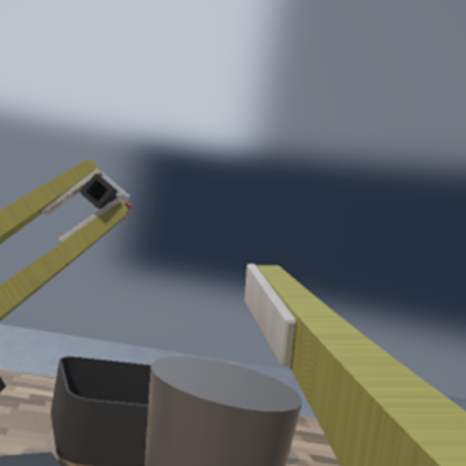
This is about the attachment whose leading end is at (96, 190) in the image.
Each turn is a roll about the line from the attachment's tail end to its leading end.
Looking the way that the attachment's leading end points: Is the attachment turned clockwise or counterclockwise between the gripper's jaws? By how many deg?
Clockwise, 14.5°
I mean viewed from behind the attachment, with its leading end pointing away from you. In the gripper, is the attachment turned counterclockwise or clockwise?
Clockwise
